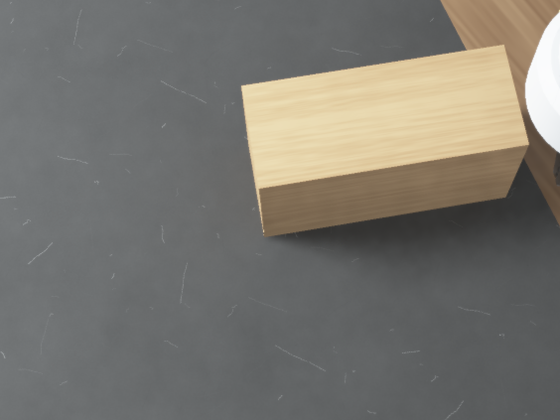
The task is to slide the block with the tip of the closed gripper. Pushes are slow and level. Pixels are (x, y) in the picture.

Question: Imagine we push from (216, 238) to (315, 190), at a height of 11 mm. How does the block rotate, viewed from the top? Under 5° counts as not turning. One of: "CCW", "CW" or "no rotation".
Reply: no rotation
